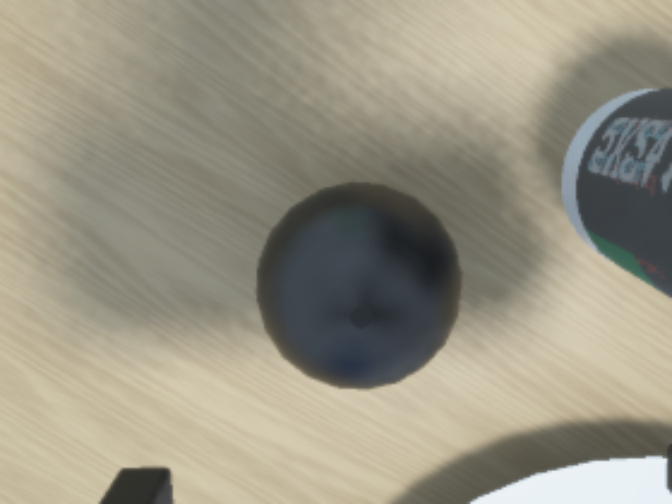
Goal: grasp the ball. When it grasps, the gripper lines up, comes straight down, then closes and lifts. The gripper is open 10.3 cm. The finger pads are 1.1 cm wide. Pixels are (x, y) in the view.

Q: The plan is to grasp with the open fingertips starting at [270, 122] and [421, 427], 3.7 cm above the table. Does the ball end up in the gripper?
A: Yes.
